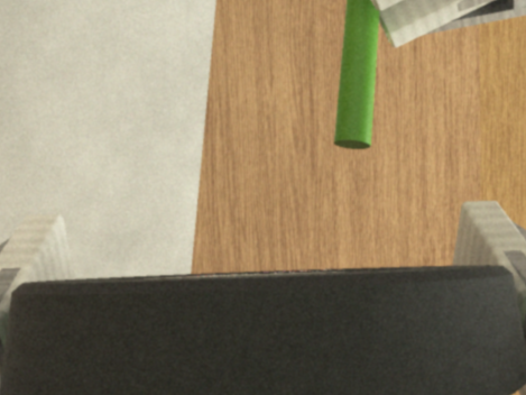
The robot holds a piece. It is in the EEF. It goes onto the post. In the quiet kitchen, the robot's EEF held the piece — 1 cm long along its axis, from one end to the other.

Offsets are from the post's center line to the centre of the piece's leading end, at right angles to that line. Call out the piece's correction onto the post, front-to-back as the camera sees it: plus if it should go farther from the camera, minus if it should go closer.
+1.5 mm
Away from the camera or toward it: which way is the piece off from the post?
toward
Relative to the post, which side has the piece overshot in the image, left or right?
Left
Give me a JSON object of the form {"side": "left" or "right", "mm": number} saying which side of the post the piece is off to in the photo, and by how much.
{"side": "left", "mm": 9.3}
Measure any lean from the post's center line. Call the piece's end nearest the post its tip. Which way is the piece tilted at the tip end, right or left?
Left
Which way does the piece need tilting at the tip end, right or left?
Right
